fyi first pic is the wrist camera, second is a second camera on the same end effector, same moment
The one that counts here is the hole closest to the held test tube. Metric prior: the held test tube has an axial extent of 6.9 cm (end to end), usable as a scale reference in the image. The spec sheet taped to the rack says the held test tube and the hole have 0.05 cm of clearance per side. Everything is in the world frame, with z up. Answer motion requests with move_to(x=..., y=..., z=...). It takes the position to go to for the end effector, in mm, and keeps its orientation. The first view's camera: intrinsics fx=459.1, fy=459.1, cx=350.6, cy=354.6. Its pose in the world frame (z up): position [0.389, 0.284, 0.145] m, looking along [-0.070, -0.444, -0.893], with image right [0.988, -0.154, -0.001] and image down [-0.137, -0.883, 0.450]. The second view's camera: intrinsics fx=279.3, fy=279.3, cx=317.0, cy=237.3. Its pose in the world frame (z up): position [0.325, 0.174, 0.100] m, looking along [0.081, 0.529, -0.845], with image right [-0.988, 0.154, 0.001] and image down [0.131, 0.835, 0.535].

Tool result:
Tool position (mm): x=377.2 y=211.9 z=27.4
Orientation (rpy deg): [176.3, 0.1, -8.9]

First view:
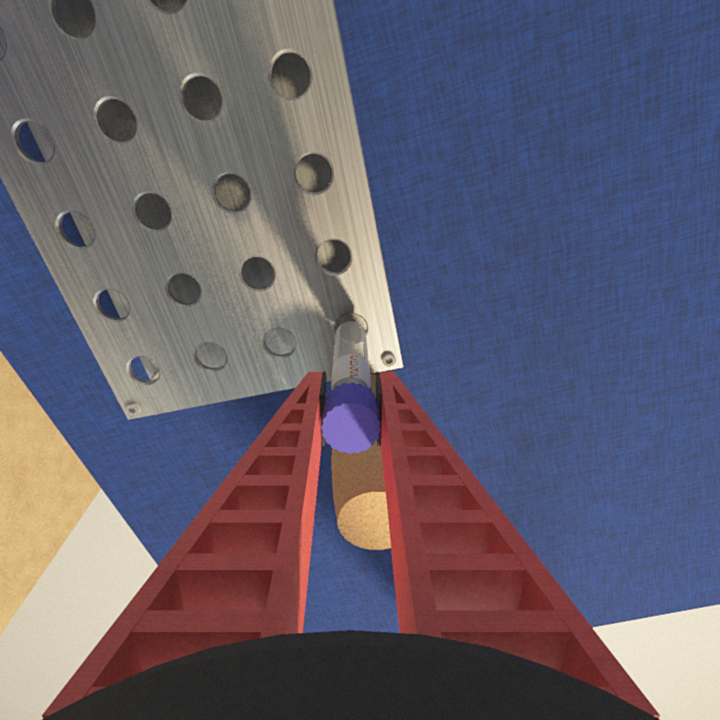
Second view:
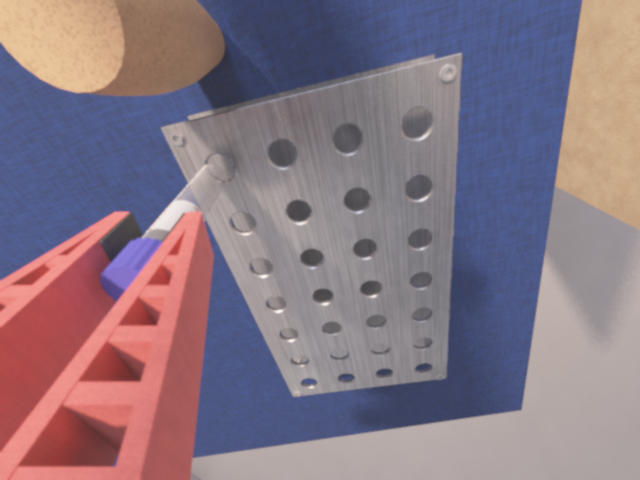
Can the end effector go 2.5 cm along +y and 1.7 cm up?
move_to(x=377.2, y=236.9, z=44.4)
